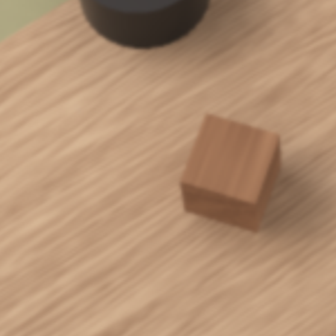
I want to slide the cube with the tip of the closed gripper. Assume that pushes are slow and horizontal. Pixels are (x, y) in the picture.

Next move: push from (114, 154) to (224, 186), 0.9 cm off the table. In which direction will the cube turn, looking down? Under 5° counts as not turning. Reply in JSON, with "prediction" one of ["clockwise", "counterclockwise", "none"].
{"prediction": "counterclockwise"}
